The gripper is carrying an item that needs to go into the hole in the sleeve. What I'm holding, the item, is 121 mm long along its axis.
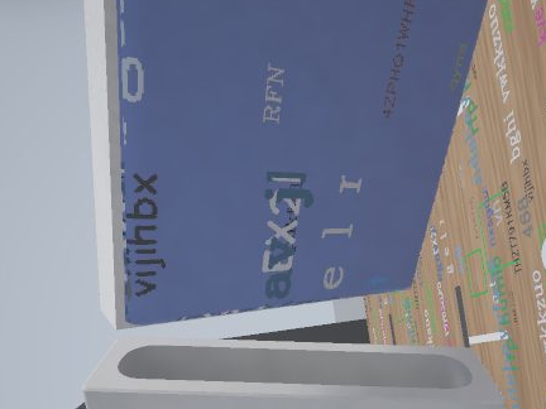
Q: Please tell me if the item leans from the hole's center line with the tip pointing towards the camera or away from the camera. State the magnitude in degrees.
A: towards, 1°

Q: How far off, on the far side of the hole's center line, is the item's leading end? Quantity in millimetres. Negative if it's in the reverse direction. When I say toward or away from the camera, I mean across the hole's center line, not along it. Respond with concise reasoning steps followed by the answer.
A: Tip at (284, 297), hole at (295, 365)
Gap along the axis ≈ 11.4 mm
Pushed straight in, it lands at (283, 354)
Its miss has a component of 11.0 px away from the camera
Scale that way ≈ 2.72 px/mm
Offset = 11.0 / 2.72 = 4.0 mm
Answer: 4.0

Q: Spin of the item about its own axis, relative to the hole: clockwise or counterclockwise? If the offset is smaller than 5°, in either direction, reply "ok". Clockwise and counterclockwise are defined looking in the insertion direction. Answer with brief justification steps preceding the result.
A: Across its tip, its midline runs from (112, 318) to (399, 283)
Matched to the hole, that would run from (114, 274) to (446, 319)
So it's rolled about 36° counterclockwise
Answer: counterclockwise

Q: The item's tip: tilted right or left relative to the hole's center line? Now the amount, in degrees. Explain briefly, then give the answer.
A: Tip at (284, 297)
30 mm back along its center line: (310, 106)
If it were straight, that would be at (287, 103)
The difference has a component of 23.0 px right
At about 6.91 px/mm, that's 23.0 / 6.91 = 3.3 mm
Its rear end leans asin(3.3 / 30) = 6° that way, so its tip points left
Answer: left, 6°
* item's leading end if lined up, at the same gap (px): (297, 307)
